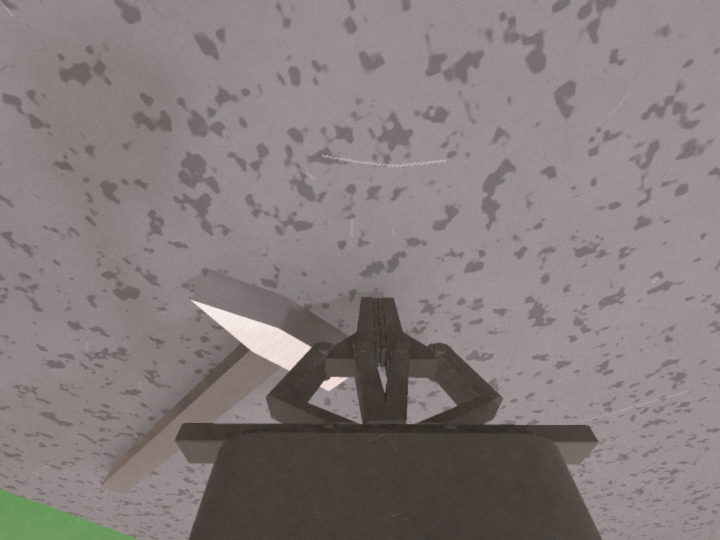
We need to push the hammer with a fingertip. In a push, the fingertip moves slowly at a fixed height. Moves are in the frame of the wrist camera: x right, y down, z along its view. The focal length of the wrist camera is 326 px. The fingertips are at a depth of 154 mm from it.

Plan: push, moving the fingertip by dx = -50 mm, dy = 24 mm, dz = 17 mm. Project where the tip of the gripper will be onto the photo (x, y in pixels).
(280, 347)

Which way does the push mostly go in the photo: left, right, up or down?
left

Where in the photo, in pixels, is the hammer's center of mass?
(270, 353)

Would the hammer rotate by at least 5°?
No
